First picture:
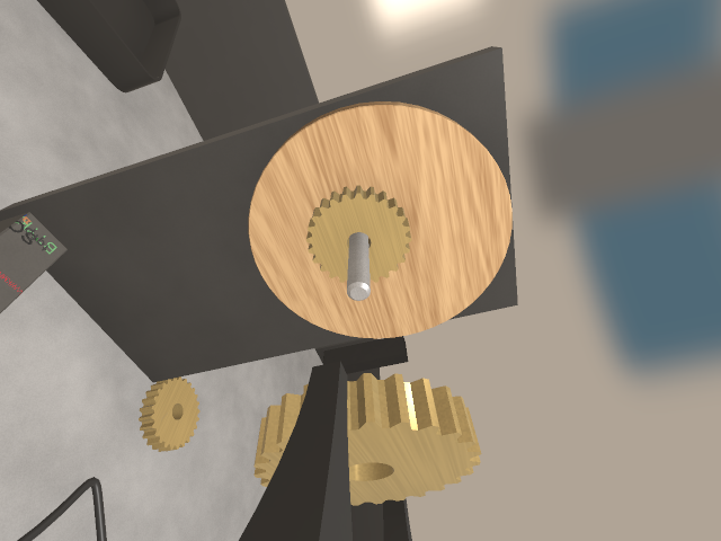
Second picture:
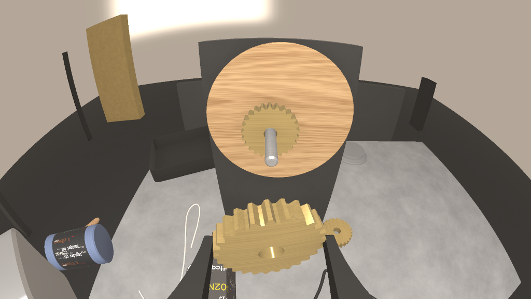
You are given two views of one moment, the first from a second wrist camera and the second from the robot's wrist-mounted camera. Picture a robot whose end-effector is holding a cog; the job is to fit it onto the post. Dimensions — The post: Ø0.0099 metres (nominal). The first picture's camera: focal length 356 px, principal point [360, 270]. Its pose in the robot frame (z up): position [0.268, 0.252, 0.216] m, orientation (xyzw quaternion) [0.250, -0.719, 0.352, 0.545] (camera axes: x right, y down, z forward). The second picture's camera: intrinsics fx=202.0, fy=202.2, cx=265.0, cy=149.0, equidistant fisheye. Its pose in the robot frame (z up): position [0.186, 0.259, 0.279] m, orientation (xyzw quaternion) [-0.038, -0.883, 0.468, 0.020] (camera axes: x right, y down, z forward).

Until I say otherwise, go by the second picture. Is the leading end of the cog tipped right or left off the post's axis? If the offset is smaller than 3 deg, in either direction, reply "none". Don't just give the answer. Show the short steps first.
Leading end at [267, 234]
10 mm back along its center line: [271, 252]
If it were straight, that would be at [267, 252]
The difference has a component of 3.4 px right
At about 2.17 px/mm, that's 3.4 / 2.17 = 1.6 mm
Its back end leans asin(1.6 / 10) = 9° that way, so its leading end points left
=> left
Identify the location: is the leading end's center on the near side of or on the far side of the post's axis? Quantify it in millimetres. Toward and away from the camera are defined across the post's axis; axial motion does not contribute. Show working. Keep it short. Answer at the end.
The second picture: leading end at [267, 234], post at [271, 162]
The first picture: leading end at [365, 428], post at [358, 293]
Let g be the gap along the axis, d the offset away from the second picture's camera, and s the offset to the right in the second picture
s ≈ -3.2 mm
In the second picture it looks 35.6 mm out along the axis: 0.61 g + 0.79 d + 0.01 s = 35.6
In the first picture it looks 2.2 mm across the axis (right is positive): -0.95 d + 0.32 s = 2.2
Solving: g = 62.8 mm, d = -3.4 mm
=> near side, 3.4 mm
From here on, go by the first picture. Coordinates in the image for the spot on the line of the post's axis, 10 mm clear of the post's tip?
[358, 309]
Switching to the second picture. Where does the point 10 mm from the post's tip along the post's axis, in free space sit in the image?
[271, 171]
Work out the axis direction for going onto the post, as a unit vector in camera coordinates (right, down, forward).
[0.00, -0.56, 0.83]
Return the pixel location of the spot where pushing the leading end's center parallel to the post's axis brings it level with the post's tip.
[267, 159]
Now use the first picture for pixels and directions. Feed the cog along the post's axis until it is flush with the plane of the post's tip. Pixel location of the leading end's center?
[363, 285]
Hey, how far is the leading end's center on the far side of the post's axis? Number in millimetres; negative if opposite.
-4.1
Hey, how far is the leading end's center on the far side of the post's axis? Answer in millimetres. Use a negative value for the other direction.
-4.1
